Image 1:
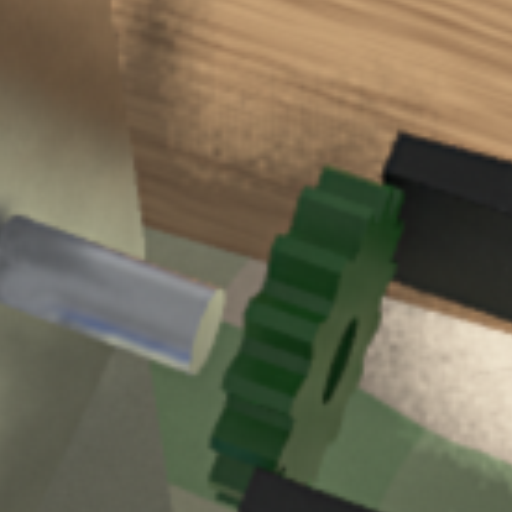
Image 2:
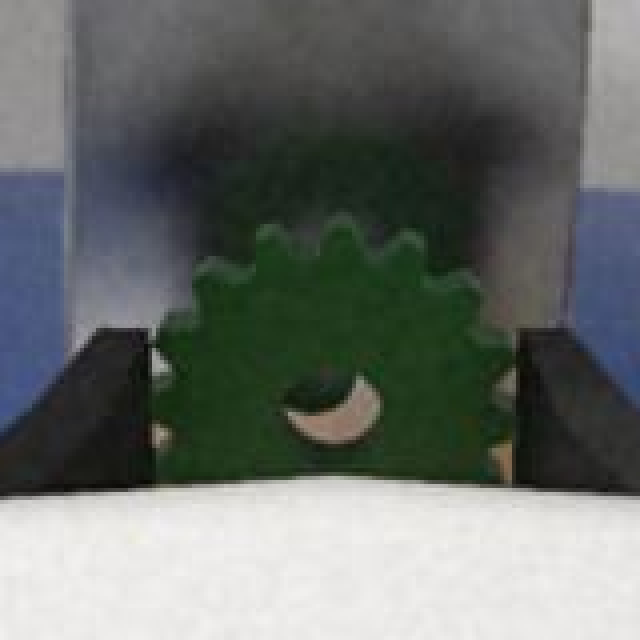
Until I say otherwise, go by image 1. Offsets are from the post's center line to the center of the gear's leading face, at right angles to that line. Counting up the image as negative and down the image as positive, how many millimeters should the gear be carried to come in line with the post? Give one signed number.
+2.1 mm

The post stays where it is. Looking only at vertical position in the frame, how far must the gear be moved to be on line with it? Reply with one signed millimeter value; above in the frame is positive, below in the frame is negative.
-2.1 mm

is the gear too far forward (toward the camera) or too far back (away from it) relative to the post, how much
too far back, 1.1 mm

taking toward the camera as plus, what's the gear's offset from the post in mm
-1.1 mm

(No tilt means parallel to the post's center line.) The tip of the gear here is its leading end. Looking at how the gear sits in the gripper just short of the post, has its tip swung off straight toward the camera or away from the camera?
Its tip has swung 2° away from the camera.
